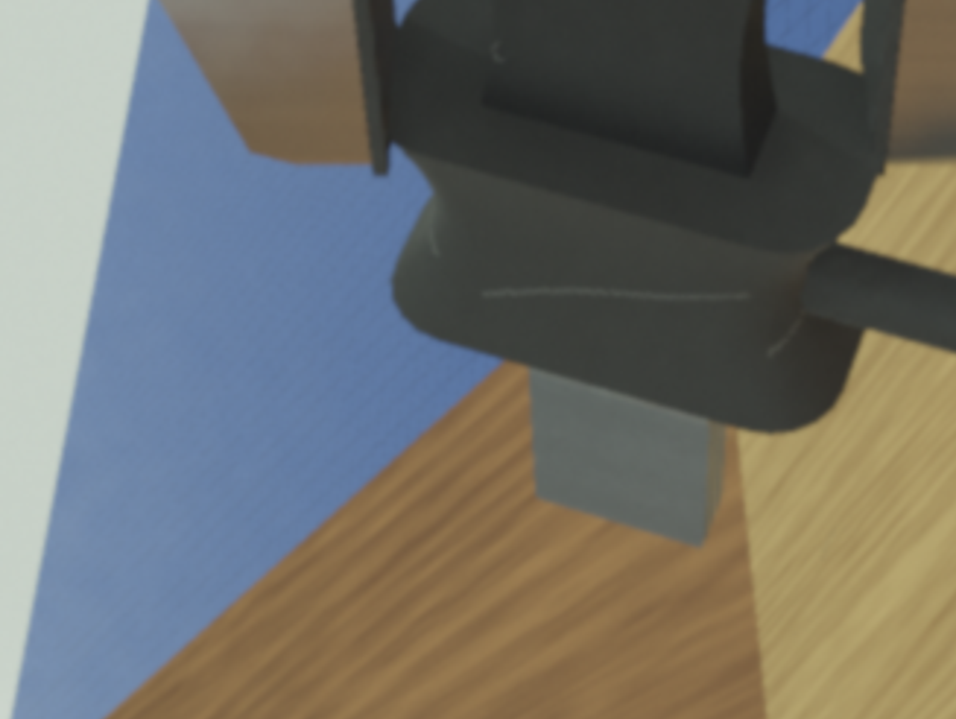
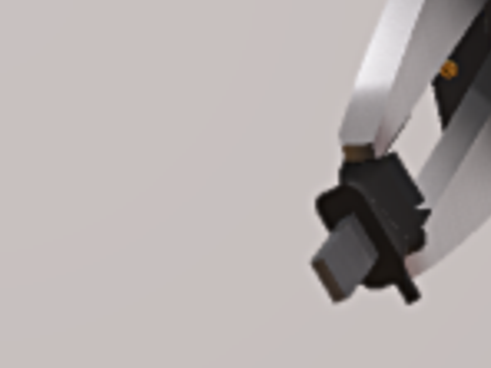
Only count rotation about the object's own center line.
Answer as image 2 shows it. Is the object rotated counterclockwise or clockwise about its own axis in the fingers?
Counterclockwise
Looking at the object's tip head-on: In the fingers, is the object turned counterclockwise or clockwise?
Counterclockwise
